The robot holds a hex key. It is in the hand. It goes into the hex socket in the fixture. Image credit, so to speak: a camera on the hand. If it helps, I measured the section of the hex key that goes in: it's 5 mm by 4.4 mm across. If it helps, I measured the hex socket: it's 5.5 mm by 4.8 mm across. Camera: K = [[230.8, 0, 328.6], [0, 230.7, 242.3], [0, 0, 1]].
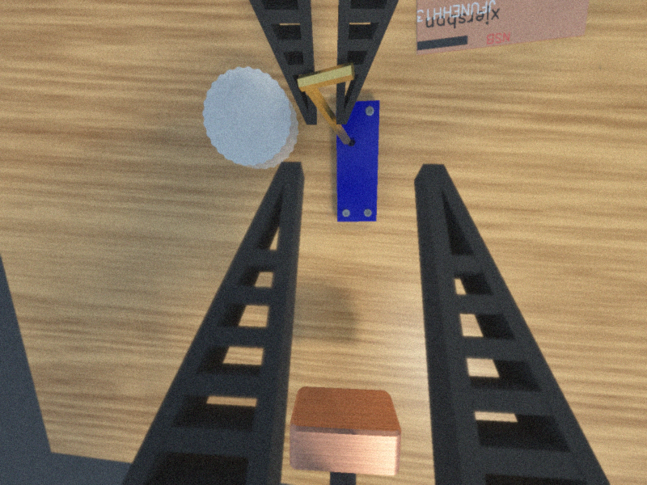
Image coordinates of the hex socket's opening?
(351, 141)

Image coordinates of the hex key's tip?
(346, 140)

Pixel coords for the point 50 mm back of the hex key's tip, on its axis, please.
(307, 83)

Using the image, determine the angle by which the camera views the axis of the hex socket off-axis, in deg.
11 degrees

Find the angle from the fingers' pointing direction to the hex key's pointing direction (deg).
30 degrees

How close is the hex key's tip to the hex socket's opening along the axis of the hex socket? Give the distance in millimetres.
Unclear from nearly end-on: roughly 0 to 6 mm. A look from the side would help.

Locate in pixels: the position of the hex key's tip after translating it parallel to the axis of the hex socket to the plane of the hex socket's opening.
(346, 141)

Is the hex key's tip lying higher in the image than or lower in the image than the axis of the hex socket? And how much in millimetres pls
Higher, 0.5 mm

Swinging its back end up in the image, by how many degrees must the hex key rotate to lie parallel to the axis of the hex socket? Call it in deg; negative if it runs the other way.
-12

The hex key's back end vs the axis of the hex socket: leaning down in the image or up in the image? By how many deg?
Up, 12 degrees

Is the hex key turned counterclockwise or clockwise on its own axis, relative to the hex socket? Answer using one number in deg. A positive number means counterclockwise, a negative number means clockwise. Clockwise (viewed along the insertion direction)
0

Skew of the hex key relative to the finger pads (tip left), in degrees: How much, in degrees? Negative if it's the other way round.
-21
